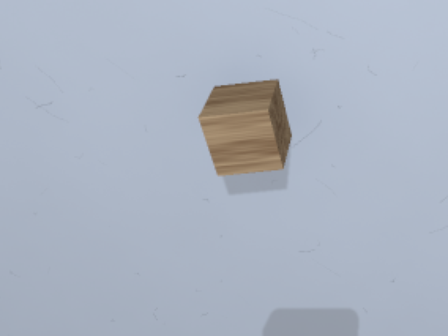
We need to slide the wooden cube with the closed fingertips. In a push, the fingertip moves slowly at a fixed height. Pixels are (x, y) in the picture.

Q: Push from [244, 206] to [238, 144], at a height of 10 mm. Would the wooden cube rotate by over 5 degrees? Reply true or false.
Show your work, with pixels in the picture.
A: In the picture, it goes mostly up.
The center of mass is at [248, 127].
The push's line passes left of the center of mass.
Pushing up, left of the center of mass, turns it clockwise.
Answer: true
